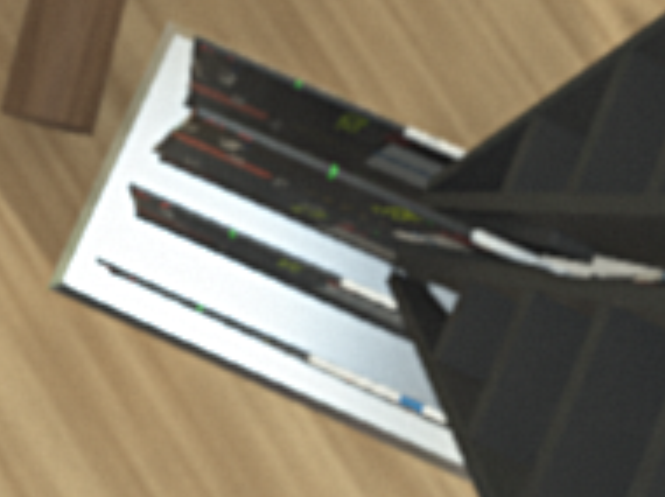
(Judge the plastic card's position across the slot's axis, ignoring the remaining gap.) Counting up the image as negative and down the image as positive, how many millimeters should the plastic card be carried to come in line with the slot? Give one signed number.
+0.8 mm
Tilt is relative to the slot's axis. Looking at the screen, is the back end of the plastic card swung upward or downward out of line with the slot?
downward
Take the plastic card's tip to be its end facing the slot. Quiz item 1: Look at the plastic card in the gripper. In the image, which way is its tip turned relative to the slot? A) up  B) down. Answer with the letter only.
A
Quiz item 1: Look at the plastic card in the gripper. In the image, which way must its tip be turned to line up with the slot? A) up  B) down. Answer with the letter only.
B
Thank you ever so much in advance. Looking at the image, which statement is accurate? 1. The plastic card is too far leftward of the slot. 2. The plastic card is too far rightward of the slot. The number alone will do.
1
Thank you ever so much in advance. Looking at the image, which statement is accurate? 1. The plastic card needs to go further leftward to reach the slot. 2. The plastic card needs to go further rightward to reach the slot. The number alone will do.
2
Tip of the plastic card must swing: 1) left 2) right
2
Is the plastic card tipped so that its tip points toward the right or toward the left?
Its tip points toward the left.
